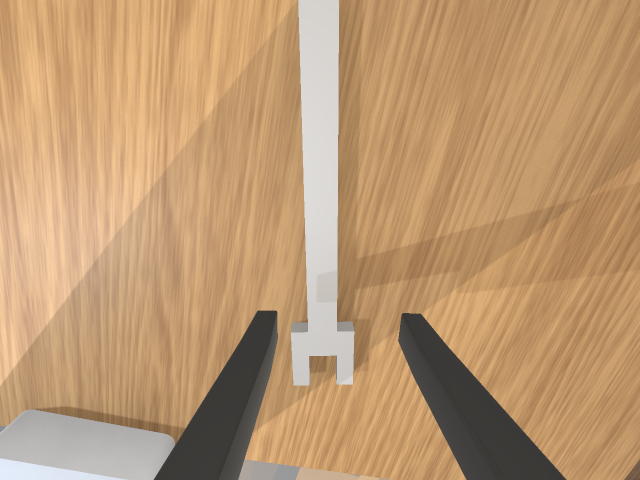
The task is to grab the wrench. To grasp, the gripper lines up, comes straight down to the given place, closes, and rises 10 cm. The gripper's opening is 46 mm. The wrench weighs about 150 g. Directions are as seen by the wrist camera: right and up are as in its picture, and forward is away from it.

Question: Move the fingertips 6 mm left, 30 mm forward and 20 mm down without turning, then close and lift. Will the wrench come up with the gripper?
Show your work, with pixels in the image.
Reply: Open fingertips: (274, 348) and (370, 350)
Their height above the table: 5 mm
Way in: clear.
The fingers overlap it by 3 mm from their tips.
Width at the pads: 29 mm
Once gripped, the pads press on it head-on.
Weight: about 150 g
Center of mass: (321, 243), 54 mm horizontally from the middle of where it's gripped
The pads can hold that.
Answer: Yes

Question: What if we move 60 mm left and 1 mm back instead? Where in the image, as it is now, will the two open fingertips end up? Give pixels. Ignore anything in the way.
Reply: (114, 326) and (238, 328)

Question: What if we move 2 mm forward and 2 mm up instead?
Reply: (278, 319) and (398, 322)
